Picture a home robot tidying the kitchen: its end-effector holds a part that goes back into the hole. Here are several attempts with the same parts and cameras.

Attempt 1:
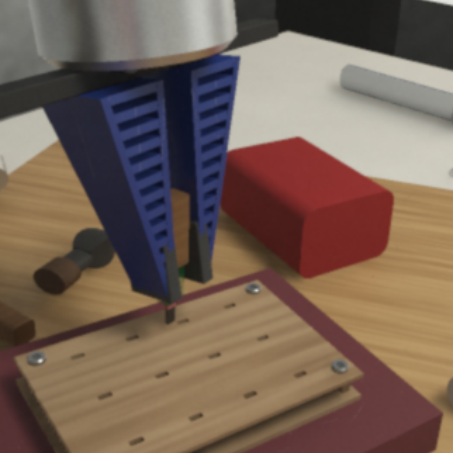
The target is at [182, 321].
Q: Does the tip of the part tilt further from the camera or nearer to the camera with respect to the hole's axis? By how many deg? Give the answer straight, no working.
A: nearer, 3°

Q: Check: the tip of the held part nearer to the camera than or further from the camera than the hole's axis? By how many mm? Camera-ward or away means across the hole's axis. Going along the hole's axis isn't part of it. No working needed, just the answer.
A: nearer, 2 mm

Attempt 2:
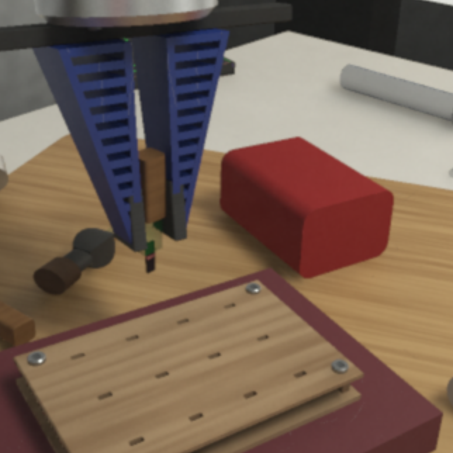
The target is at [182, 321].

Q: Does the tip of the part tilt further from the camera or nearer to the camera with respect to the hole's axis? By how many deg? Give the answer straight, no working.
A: 0°

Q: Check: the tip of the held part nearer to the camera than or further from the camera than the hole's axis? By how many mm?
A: further, 26 mm

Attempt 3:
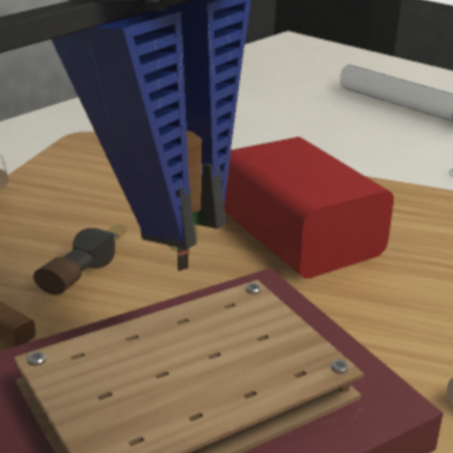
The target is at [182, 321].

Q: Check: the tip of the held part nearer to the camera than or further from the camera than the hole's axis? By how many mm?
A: 0 mm

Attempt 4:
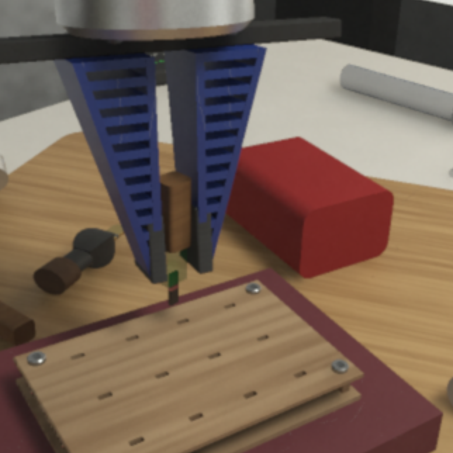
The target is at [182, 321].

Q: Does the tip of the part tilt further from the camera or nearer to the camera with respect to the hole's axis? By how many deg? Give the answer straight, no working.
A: 0°

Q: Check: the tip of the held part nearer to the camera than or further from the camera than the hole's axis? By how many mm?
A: further, 1 mm

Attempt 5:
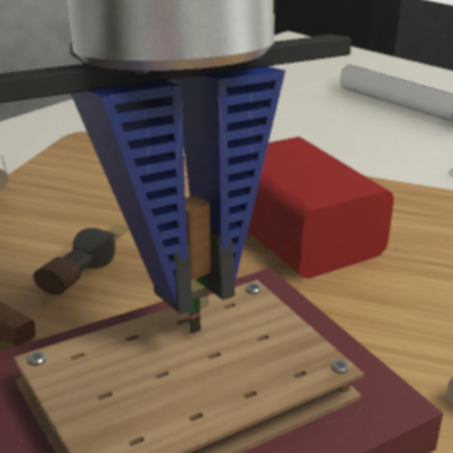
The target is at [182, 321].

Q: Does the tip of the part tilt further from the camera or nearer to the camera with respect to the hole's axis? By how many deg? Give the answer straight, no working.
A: nearer, 3°

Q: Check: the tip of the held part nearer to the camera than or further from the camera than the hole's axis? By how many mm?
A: nearer, 8 mm

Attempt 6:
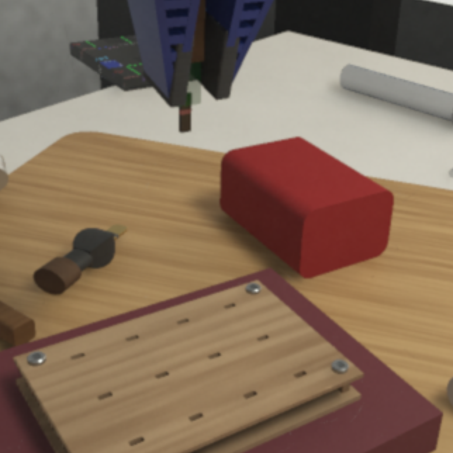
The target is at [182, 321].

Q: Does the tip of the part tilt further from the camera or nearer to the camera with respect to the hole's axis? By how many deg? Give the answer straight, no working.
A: 0°

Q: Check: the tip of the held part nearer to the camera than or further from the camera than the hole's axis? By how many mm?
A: further, 2 mm

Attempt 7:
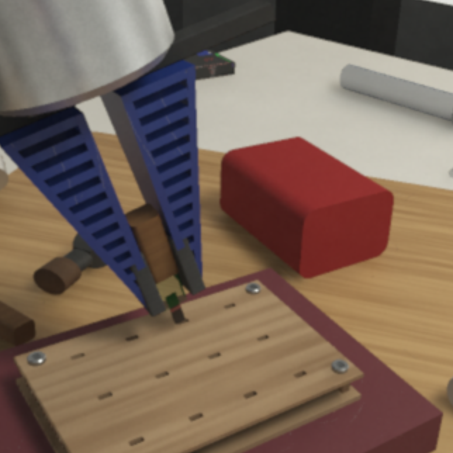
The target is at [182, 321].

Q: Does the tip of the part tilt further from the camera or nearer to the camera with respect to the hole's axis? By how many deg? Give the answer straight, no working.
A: further, 9°

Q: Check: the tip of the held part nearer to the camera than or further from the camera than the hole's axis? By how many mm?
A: nearer, 1 mm

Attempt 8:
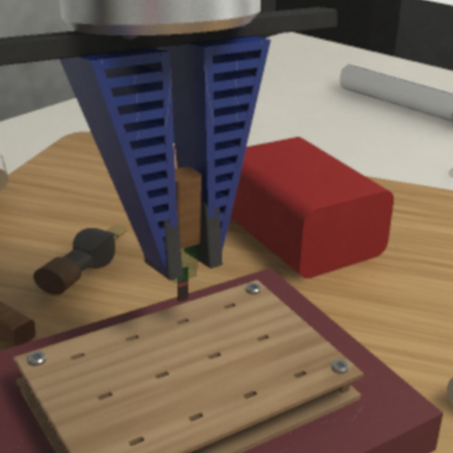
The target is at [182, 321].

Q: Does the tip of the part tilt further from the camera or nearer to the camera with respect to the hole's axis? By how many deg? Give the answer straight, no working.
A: 0°

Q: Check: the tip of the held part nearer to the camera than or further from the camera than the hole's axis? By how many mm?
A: 0 mm
